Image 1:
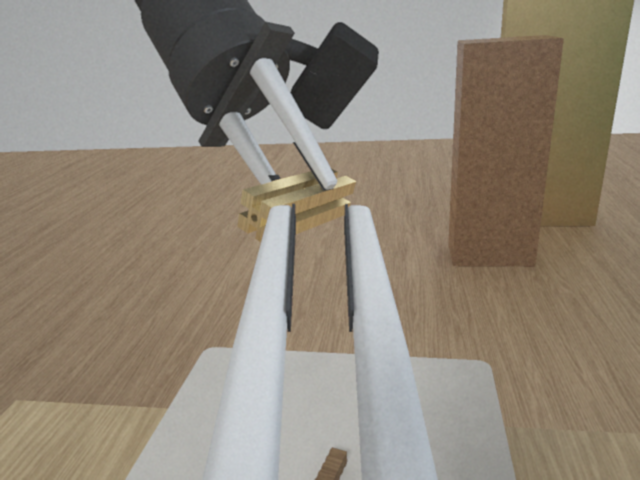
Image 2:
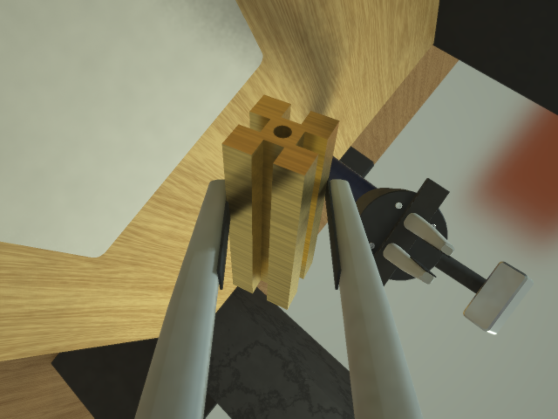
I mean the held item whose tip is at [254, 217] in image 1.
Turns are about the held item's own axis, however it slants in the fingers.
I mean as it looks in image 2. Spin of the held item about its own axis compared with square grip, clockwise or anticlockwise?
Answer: clockwise
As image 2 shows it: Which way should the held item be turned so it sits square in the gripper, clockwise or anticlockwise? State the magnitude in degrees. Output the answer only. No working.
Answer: 26 degrees anticlockwise
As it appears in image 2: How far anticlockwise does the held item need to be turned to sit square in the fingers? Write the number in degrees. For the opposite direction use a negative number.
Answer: 26
